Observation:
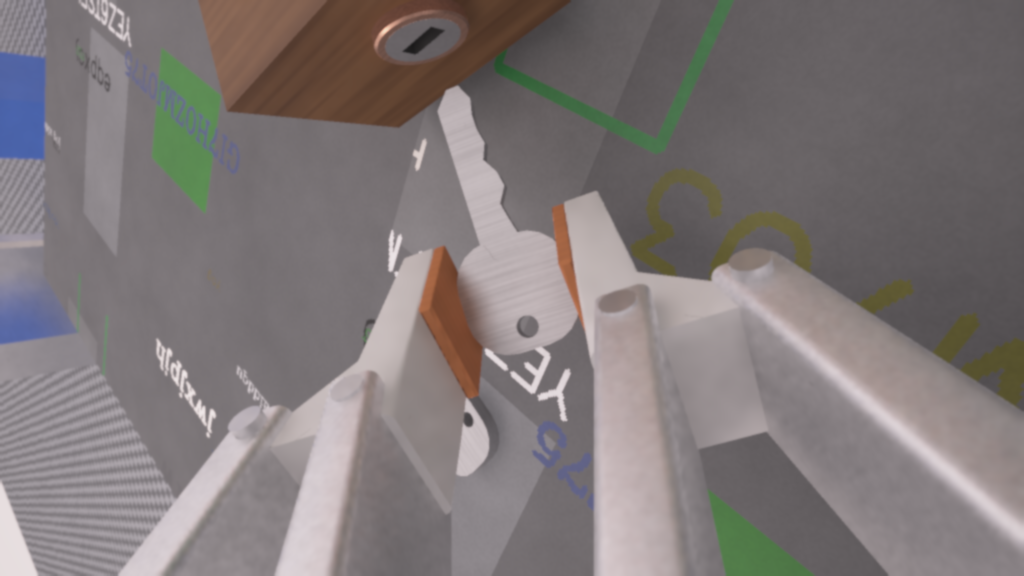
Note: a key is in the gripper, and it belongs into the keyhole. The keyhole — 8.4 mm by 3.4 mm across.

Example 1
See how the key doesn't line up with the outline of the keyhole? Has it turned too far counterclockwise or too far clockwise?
clockwise

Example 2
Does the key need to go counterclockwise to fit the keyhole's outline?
Yes

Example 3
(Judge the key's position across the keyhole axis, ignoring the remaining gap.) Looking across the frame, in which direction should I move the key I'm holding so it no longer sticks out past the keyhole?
To the left.

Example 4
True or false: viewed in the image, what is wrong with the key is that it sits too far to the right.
True

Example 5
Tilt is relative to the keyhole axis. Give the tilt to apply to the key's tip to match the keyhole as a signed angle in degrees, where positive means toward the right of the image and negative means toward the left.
+2°

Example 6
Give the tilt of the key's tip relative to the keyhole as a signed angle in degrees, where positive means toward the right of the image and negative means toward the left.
-2°

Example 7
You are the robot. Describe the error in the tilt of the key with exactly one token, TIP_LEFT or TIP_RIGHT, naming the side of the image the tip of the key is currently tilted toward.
TIP_LEFT

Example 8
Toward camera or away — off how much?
4 mm away from the camera.

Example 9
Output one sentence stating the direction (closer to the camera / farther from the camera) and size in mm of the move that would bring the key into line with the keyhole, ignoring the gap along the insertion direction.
Move it 4 mm closer to the camera.

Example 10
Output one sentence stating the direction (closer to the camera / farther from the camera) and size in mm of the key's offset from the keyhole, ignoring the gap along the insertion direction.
The key is 4 mm farther from the camera.

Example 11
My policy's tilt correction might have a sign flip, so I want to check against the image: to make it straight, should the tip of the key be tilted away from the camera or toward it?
The tip should be tilted away from the camera.

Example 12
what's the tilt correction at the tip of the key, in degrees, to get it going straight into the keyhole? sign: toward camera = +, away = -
-2°
